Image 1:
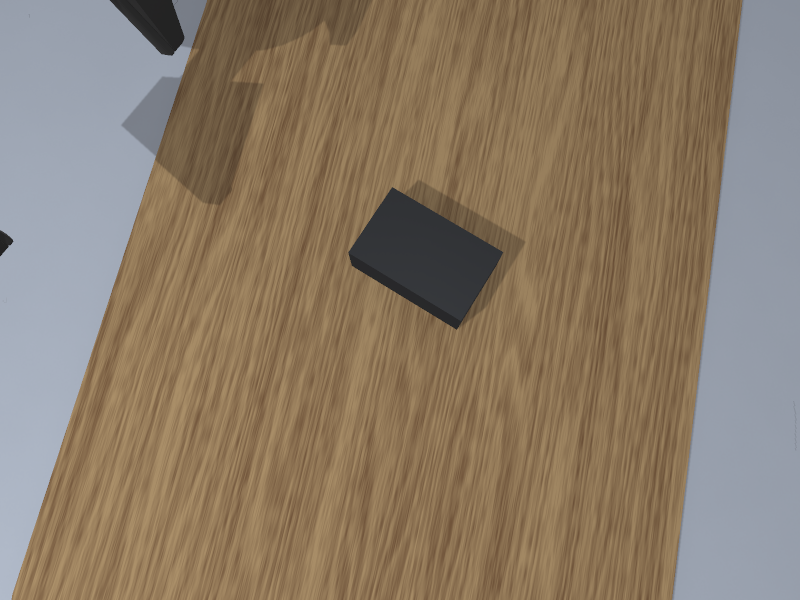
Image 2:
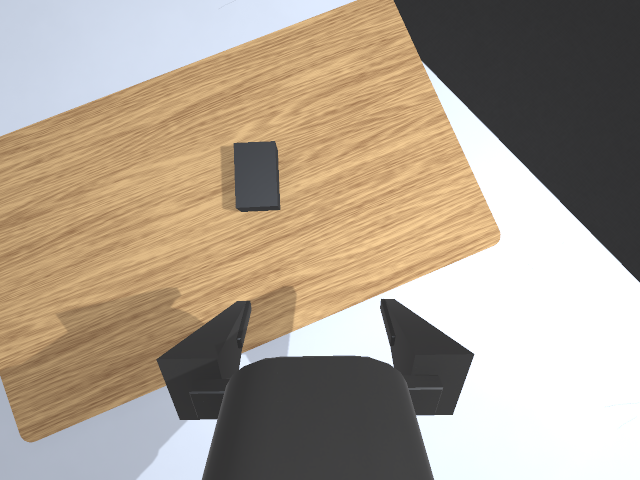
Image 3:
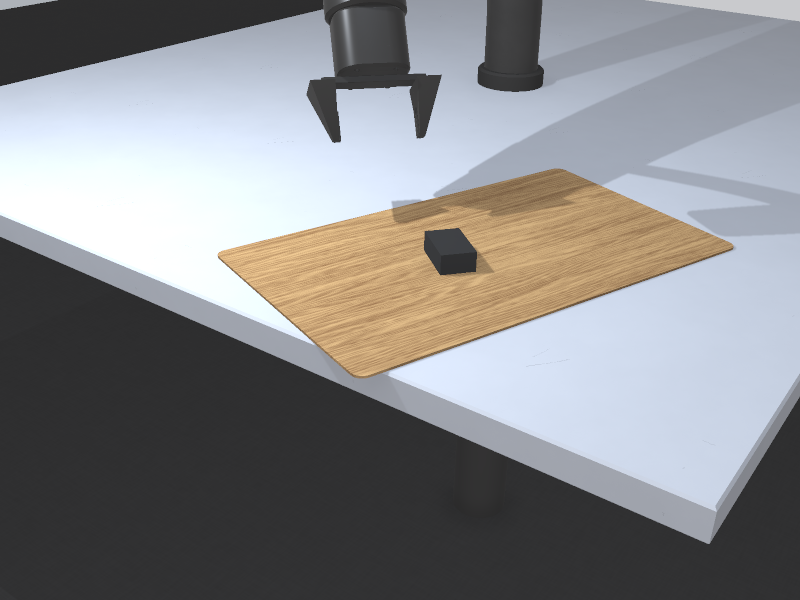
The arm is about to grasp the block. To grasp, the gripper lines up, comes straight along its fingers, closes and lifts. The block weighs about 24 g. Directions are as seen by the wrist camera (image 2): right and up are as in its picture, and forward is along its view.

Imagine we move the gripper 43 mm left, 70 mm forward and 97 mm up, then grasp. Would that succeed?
Yes

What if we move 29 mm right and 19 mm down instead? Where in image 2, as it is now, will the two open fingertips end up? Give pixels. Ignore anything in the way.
[305, 341] and [434, 339]

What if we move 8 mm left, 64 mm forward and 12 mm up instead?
[259, 270] and [353, 269]

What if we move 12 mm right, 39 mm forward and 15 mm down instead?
[282, 314] and [386, 313]

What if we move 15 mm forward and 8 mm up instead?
[256, 285] and [375, 283]
